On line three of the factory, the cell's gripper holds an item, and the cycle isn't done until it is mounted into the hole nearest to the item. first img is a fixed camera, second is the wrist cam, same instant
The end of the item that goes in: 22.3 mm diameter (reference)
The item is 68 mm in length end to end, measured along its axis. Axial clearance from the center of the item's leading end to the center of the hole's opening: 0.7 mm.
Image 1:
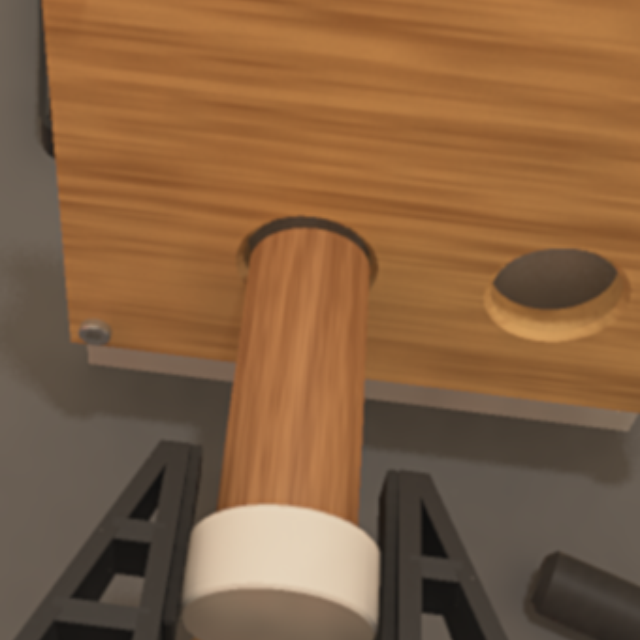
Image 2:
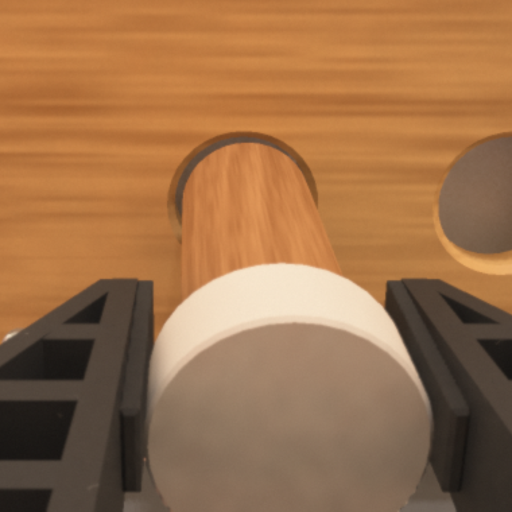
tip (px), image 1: (309, 267)
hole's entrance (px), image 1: (306, 266)
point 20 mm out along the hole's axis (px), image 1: (298, 350)
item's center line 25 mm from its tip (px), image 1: (299, 380)
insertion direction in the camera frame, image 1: [0.10, -0.72, 0.69]
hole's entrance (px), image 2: (242, 204)
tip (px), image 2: (246, 203)
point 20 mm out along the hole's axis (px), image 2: (249, 245)
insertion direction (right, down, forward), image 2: [0.00, -0.29, 0.96]
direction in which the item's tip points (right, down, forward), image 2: [0.00, -0.34, 0.94]
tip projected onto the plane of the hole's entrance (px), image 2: (245, 202)
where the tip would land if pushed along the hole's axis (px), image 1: (309, 264)
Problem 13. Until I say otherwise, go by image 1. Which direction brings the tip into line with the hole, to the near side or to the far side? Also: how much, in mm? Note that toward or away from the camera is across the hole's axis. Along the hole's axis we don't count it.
0 mm
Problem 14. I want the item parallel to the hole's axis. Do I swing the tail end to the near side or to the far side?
near side
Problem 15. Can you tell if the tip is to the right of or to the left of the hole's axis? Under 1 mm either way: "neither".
neither
